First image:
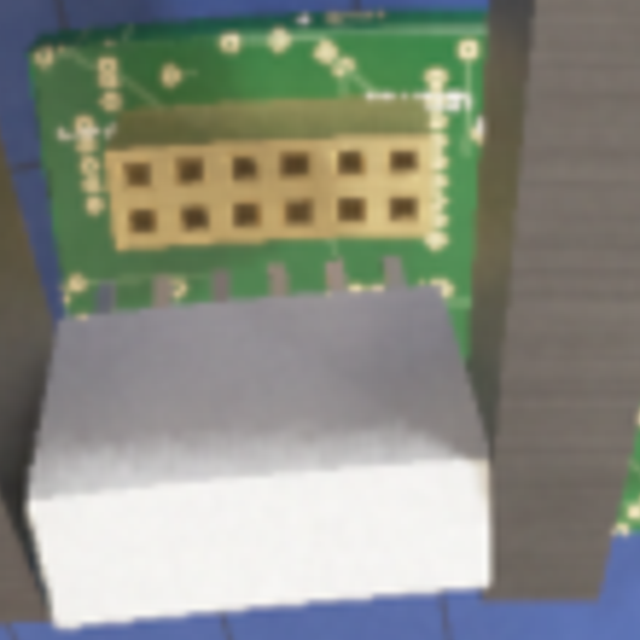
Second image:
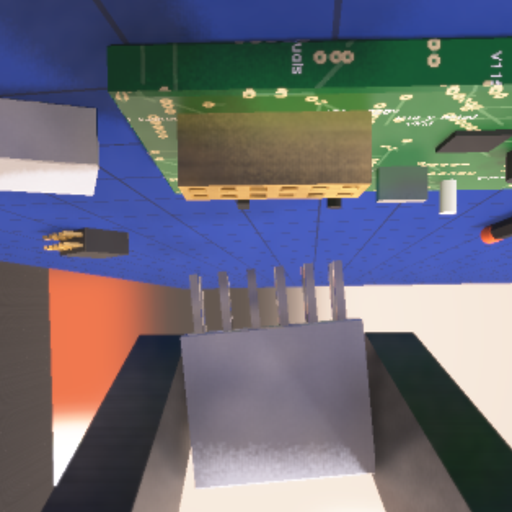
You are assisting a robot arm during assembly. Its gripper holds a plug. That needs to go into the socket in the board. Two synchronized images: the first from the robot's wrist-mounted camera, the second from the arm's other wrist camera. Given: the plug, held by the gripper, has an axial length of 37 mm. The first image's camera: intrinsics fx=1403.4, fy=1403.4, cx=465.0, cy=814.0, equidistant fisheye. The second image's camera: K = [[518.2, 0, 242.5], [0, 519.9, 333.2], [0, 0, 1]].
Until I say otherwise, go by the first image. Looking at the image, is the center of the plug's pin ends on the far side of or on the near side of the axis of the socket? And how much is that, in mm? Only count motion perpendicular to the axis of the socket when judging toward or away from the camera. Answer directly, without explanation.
5.4 mm to the far side
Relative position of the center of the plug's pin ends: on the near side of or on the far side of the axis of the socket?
Far side
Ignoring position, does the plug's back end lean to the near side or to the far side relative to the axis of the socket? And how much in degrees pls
2° to the near side
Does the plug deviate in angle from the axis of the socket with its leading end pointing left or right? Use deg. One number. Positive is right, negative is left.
-5
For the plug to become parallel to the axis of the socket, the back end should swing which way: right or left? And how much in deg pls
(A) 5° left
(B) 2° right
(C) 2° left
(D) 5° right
A
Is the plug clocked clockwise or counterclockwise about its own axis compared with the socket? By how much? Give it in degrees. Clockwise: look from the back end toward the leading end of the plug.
0°
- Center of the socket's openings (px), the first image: (270, 191)
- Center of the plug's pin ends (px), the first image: (251, 299)
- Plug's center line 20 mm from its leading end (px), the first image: (257, 414)
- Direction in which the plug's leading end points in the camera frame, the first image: [-0.15, -0.74, 0.65]
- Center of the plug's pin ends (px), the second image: (264, 269)
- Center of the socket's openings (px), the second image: (273, 192)
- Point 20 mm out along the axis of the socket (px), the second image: (274, 310)
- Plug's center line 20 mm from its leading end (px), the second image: (274, 378)
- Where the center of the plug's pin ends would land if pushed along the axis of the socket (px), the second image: (264, 199)
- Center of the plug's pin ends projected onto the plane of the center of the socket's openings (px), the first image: (258, 240)
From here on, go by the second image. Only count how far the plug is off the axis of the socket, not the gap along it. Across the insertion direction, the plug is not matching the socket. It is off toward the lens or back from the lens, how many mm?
Back from the lens, 5.2 mm.
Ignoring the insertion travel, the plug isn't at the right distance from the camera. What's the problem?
It's too far from the camera.
